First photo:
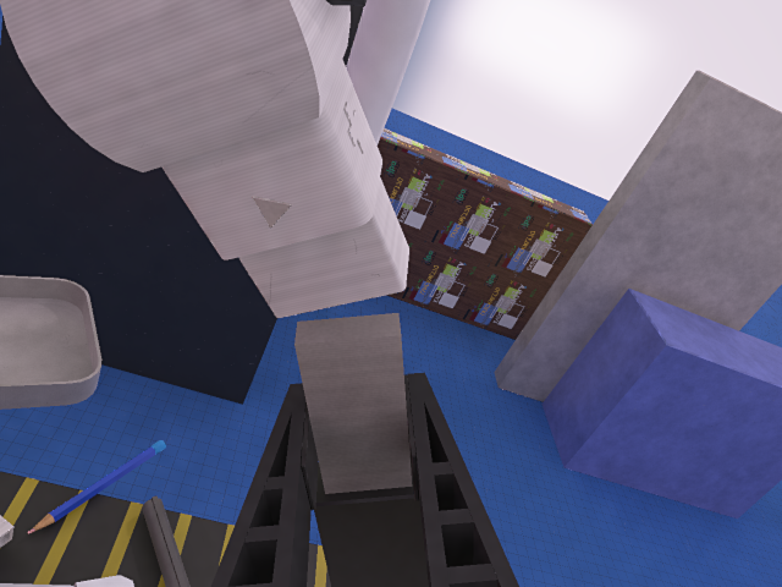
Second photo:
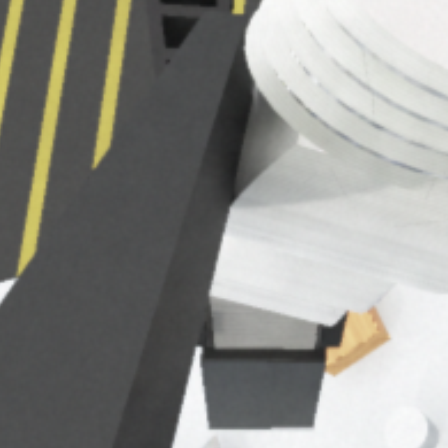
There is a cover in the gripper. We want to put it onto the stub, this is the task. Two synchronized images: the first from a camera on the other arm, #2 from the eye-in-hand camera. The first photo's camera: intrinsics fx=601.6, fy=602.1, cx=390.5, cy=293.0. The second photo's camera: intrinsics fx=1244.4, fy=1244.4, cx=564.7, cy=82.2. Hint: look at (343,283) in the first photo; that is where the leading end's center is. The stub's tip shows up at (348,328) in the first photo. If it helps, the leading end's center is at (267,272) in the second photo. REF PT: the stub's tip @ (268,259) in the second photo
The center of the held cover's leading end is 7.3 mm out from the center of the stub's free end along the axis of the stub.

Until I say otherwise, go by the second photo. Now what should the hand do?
Swing the cover's rear end 16° left and 3° closer to the camera, pivoting on its leading end. Twist it 9° counterclockwise, as seen from its rear end. Move the cover 5 mm farther from the camera. Then guide it straight on.

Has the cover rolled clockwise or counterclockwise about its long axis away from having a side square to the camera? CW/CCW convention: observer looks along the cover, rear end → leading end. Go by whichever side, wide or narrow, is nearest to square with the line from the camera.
counterclockwise

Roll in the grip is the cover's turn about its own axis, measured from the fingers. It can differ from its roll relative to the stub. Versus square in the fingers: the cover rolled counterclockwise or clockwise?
clockwise
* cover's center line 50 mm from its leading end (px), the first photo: (213,30)
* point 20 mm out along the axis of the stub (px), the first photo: (335,239)
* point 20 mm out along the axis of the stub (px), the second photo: (270,219)
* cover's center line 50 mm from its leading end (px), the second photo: (370,147)
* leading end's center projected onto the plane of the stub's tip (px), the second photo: (267,286)
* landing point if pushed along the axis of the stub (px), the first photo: (347,313)
